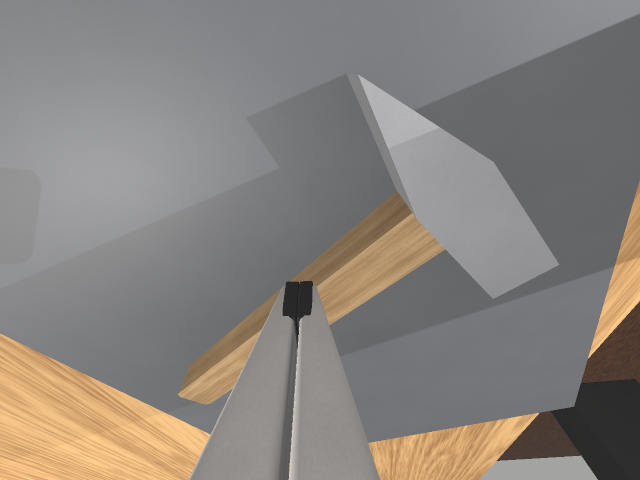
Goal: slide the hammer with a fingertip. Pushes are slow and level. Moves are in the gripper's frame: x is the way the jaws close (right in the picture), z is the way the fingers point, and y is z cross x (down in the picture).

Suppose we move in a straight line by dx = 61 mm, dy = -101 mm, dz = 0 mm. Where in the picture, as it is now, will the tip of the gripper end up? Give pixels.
(517, 8)

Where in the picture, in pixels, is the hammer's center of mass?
(430, 224)

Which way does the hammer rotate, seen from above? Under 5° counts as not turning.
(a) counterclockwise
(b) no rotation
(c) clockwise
c
